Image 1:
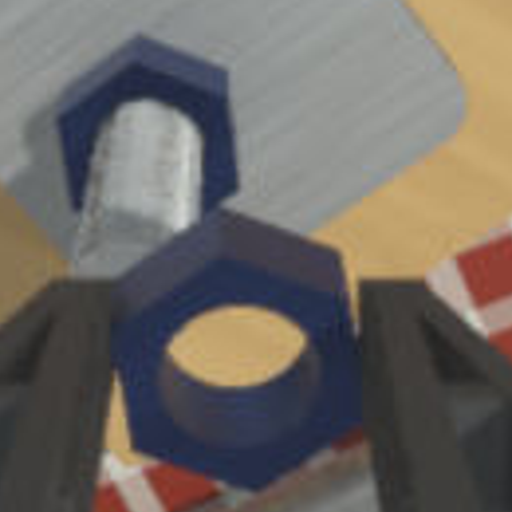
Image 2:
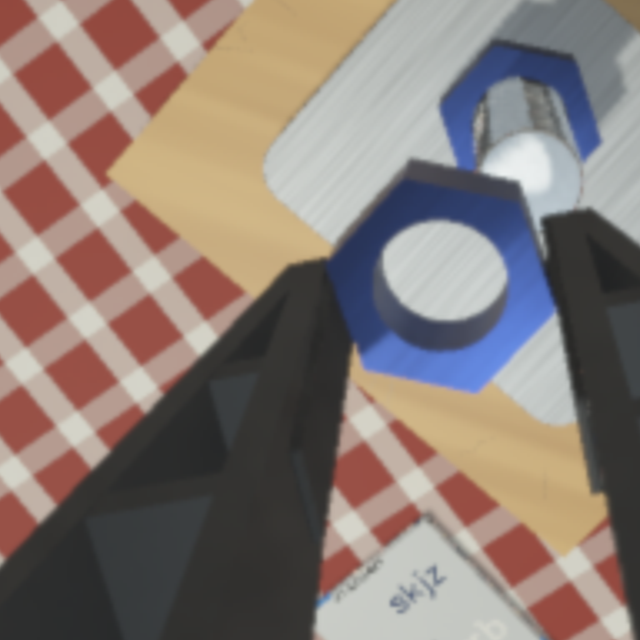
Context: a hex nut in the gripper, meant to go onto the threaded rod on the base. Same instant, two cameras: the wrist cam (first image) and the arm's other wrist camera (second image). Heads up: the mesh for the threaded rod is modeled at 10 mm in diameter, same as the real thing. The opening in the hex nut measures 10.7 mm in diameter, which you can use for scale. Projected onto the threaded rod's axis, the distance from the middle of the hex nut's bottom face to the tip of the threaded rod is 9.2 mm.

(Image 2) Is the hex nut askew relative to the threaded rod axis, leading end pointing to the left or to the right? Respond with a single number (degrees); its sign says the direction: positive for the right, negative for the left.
2
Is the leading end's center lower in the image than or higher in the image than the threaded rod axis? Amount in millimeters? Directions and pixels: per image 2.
lower, 4.7 mm
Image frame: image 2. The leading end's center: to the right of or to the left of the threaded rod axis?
left
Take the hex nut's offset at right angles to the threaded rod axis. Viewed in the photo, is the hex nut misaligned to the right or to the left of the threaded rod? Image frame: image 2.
Left
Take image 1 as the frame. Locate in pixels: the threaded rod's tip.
(130, 303)
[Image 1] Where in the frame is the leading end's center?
(235, 320)
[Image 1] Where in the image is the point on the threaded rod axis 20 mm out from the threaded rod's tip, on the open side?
(113, 437)
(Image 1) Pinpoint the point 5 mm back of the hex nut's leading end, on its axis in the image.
(237, 353)
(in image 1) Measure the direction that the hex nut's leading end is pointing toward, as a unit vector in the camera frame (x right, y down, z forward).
[-0.03, -0.43, 0.90]
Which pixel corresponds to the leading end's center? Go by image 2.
(446, 259)
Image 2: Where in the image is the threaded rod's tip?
(530, 182)
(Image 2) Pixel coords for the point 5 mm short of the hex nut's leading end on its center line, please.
(442, 275)
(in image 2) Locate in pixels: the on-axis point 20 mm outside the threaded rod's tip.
(539, 235)
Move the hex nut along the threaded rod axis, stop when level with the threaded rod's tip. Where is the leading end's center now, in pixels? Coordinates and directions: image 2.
(448, 233)
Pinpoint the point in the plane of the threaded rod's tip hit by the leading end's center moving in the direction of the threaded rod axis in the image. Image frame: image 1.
(235, 265)
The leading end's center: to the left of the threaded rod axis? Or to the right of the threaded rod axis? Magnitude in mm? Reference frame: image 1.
right, 7.8 mm
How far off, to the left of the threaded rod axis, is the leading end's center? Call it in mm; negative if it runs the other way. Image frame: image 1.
-7.8
